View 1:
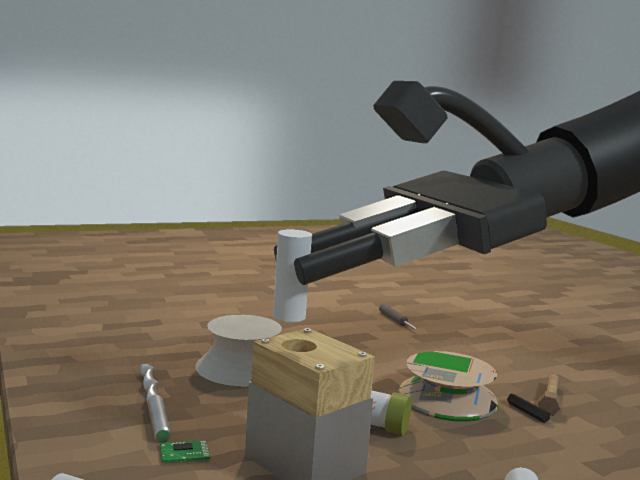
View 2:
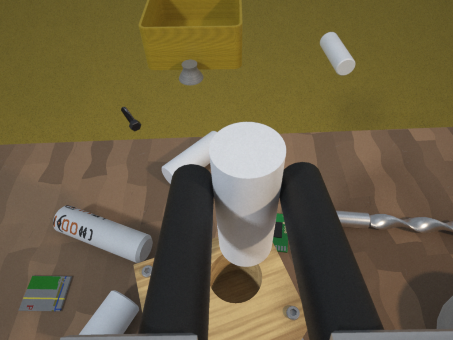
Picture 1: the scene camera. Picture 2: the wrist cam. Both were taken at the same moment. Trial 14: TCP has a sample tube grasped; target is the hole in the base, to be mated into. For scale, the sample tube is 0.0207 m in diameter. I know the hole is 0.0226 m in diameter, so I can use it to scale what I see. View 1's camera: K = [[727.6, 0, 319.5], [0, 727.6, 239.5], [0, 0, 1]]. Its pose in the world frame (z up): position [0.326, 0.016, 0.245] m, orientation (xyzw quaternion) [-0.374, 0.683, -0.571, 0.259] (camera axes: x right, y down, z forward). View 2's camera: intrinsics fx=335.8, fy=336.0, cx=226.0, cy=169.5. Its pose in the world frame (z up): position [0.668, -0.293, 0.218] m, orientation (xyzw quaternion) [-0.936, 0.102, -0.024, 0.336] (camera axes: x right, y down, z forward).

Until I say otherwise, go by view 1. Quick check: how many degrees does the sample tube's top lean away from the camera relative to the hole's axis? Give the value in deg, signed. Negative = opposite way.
-1

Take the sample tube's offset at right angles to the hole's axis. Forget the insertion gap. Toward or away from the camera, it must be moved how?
Toward the camera

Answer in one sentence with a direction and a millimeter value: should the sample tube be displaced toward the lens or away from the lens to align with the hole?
It should be displaced 1.2 mm toward the lens.

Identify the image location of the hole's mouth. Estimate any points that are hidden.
(299, 345)

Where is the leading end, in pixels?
(289, 317)

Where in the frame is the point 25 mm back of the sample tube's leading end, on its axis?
(291, 279)

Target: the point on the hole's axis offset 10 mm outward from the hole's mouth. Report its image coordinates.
(300, 330)

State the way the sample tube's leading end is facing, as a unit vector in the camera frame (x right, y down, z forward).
[-0.08, 0.97, 0.22]

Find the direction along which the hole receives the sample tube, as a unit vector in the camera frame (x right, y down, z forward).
[-0.07, 0.97, 0.21]

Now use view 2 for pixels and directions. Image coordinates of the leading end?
(245, 242)

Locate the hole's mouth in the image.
(235, 276)

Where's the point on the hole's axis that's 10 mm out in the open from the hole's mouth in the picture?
(235, 266)

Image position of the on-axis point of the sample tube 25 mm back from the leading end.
(246, 208)

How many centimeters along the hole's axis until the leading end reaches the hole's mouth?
1.76 cm

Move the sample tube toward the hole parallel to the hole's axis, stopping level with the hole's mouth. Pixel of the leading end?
(244, 261)

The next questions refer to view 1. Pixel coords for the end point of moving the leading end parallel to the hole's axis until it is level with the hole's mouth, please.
(287, 344)
